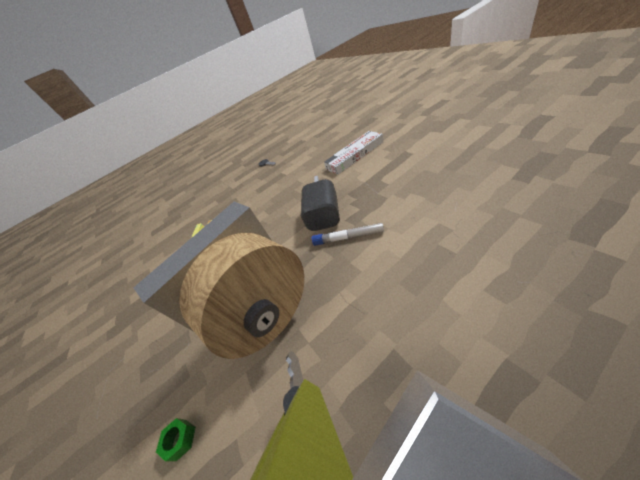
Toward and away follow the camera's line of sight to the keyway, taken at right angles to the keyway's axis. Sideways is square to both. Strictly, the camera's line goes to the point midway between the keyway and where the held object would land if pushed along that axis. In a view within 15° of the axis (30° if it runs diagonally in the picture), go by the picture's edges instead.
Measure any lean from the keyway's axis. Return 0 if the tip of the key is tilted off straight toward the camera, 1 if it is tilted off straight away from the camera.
1
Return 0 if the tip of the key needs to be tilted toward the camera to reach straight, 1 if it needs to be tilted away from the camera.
0
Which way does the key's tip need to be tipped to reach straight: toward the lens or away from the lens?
Toward the lens, by 18°.
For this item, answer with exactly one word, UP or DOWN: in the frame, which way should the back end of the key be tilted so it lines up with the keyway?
UP
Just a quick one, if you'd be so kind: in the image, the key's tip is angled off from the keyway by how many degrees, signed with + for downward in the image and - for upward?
-28°
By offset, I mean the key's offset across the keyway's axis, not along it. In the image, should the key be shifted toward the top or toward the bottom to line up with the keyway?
Toward the top
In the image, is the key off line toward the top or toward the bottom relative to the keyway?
Toward the bottom
